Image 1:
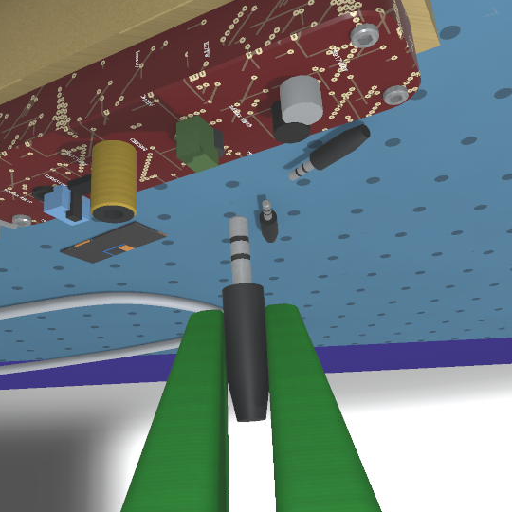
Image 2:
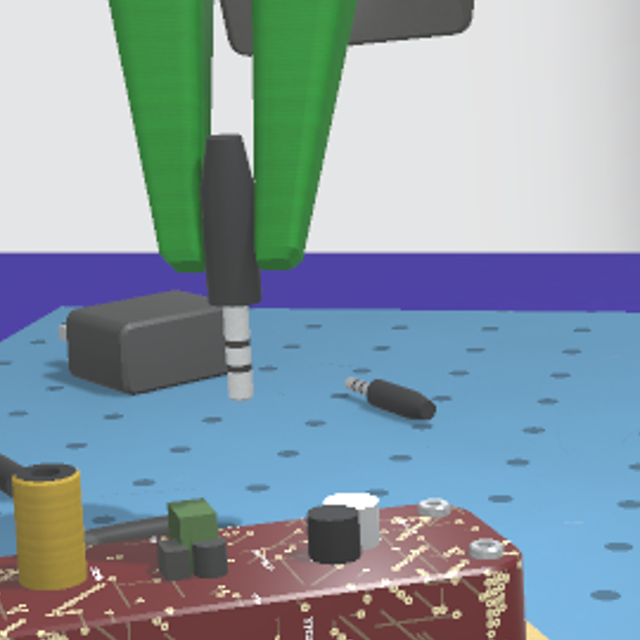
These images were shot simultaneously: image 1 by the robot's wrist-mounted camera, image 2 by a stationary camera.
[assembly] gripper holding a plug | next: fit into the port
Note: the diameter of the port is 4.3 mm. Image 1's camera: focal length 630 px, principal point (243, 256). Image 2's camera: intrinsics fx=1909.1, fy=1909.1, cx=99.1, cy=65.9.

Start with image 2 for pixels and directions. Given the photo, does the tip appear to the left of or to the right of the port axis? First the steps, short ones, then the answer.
Tip at (241, 398), port at (45, 472)
Gap along the axis ≈ 7.7 mm
Pushed straight in, it lands at (244, 453)
Its miss has a component of 199.7 px right
Scale that way ≈ 7.2 px/mm
Offset = 199.7 / 7.2 = 27.7 mm
Answer: Right
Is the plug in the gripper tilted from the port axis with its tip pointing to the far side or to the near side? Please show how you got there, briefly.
Tip at (241, 398)
30 mm back along its center line: (227, 187)
If it were straight, that would be at (228, 185)
The difference has a component of 1.1 px to the near side
At about 1.1 px/mm, that's 1.1 / 1.1 = 1.0 mm
Its rear end leans asin(1.0 / 30) = 2° that way, so its tip points to the far side
Answer: Far side
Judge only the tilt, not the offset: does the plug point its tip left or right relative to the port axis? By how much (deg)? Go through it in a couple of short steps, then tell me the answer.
Tip at (241, 398)
30 mm back along its center line: (227, 187)
If it were straight, that would be at (228, 185)
The difference has a component of 1.6 px left
At about 7.25 px/mm, that's 1.6 / 7.25 = 0.2 mm
Its rear end leans asin(0.2 / 30) = 0° that way
Answer: 0°
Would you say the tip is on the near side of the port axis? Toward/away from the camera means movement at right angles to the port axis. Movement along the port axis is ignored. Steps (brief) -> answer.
Image 2: tip at (241, 398), port at (45, 472)
Image 1: tip at (238, 218), port at (113, 214)
Let g be the gap along the axis, d the offset away from image 2's camera, and s the offset to the right in image 2
s ≈ 27.7 mm
In image 2 it looks 8.0 mm out along the axis: 0.96 g + 0.28 d - 0.01 s = 8.0
In image 1 it looks 0.1 mm out along the axis: 0.9 g - 0.38 d - 0.2 s = 0.1
Solving: g = 7.7 mm, d = 3.3 mm
Answer: No
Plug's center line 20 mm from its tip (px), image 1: (245, 321)
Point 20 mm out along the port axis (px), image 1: (112, 306)
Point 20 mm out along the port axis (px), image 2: (36, 330)
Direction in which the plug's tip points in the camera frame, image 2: [0.07, 0.99, 0.11]
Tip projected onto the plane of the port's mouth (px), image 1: (235, 181)
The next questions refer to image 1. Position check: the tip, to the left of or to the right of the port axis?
Right
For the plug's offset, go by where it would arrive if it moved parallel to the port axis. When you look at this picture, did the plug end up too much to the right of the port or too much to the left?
right
